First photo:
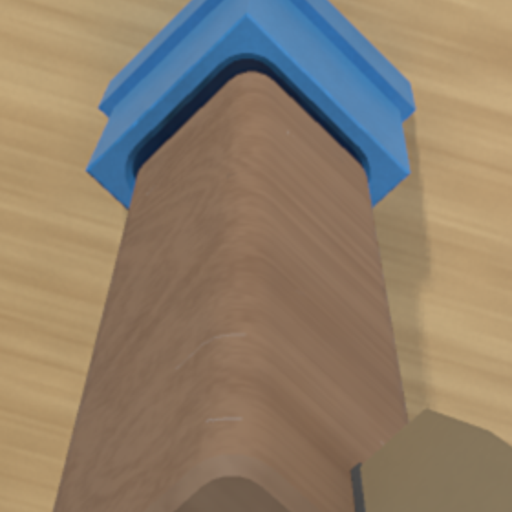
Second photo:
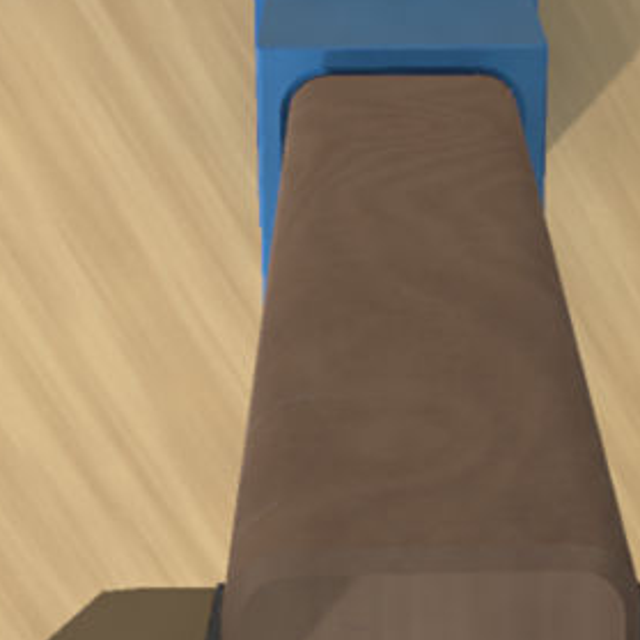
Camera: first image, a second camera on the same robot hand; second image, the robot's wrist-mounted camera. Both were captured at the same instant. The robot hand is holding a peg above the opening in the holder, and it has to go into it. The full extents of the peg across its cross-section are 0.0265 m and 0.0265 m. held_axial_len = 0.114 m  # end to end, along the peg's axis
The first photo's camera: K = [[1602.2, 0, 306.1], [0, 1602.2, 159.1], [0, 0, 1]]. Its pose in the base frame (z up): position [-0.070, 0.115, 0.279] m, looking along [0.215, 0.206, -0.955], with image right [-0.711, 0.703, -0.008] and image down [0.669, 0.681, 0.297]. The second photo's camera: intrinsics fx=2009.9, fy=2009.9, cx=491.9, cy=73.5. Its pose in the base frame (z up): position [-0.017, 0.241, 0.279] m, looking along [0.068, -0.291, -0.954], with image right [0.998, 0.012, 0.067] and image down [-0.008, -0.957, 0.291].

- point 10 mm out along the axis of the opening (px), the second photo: (405, 213)
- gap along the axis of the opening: 2.0 mm
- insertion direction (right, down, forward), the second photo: [-0.07, -0.29, 0.95]
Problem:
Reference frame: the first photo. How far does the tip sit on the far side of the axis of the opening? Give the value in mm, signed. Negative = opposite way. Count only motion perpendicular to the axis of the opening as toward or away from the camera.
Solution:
+0.6
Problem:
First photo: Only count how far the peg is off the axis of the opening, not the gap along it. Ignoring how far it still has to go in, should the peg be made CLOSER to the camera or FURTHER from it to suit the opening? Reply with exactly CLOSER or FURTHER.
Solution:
CLOSER
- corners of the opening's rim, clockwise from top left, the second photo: (287, 76), (517, 74), (514, 286), (291, 289)
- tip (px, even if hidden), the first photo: (252, 181)
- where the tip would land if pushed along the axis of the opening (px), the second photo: (403, 175)
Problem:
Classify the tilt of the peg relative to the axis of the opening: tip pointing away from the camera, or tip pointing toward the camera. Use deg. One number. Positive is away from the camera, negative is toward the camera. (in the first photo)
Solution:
-1
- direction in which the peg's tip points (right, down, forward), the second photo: [-0.06, -0.26, 0.96]
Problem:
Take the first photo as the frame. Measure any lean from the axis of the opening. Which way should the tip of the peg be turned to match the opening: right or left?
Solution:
Right
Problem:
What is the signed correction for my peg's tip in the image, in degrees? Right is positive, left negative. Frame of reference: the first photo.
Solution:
2°
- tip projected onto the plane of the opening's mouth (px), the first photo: (252, 177)
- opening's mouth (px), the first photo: (247, 172)
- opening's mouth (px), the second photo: (403, 183)
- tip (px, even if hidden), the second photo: (403, 180)
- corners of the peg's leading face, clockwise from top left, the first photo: (135, 181), (251, 69), (368, 181), (252, 289)
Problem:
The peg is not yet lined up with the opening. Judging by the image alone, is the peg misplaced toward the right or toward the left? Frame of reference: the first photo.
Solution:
Toward the right
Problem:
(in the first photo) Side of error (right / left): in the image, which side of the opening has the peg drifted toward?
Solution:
Right
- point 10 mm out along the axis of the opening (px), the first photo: (244, 194)
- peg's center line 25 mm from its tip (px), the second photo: (407, 254)
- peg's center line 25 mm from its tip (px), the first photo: (249, 243)
